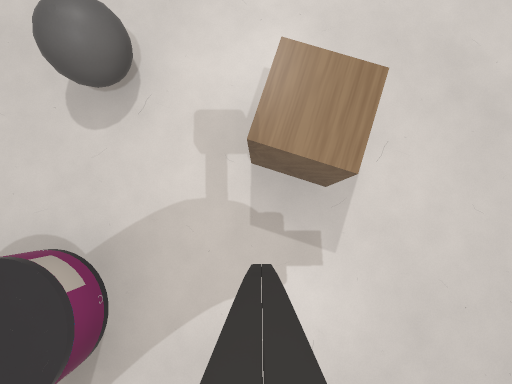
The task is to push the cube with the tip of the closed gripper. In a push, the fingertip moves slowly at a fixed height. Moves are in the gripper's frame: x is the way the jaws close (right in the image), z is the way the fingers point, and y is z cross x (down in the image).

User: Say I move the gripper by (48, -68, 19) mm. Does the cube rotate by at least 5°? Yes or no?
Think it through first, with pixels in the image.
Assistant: The push goes from (261, 267) to (337, 149).
In the image, it goes mostly up.
The center of mass is at (307, 124).
The push's line passes right of the center of mass.
Pushing up, right of the center of mass, turns it counterclockwise.
Answer: Yes

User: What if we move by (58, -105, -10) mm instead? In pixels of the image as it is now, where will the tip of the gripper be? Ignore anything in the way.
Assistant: (382, 68)

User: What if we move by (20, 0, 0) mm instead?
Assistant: (294, 267)

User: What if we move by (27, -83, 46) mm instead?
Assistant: (296, 128)
